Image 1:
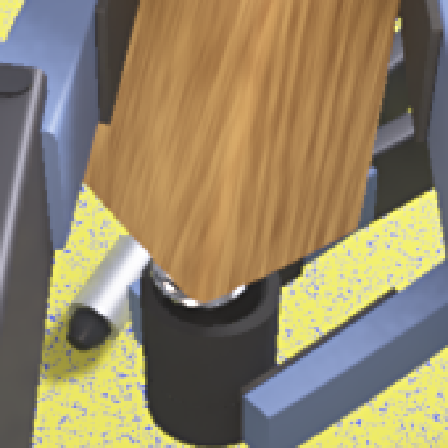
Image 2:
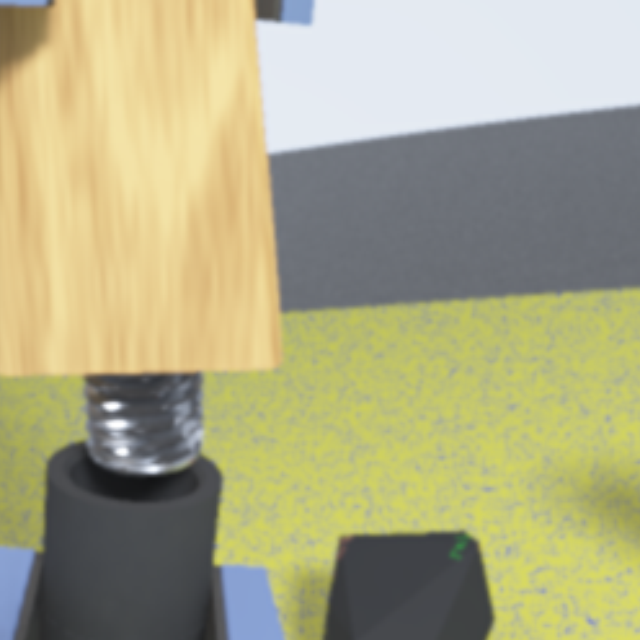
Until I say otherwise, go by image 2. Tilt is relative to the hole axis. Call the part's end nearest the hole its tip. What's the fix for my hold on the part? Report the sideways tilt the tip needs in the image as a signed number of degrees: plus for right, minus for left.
-6°
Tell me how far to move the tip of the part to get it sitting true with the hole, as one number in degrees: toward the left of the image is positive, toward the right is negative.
6°
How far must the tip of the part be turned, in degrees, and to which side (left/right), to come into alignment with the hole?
6 degrees, left
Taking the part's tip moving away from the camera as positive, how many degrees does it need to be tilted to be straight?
-6°
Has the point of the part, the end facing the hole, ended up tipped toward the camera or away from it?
Away from it
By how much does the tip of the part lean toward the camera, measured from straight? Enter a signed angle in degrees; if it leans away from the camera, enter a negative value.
-6°
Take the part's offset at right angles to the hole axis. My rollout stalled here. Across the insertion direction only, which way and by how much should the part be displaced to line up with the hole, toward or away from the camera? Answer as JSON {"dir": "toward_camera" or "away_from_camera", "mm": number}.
{"dir": "toward_camera", "mm": 2}
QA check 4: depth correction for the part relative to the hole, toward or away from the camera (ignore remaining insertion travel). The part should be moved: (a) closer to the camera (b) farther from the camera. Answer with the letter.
a
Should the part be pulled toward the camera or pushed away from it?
pulled
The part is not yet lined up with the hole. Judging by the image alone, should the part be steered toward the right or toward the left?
Toward the left
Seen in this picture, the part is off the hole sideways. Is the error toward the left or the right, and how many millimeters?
Toward the right, 1 mm
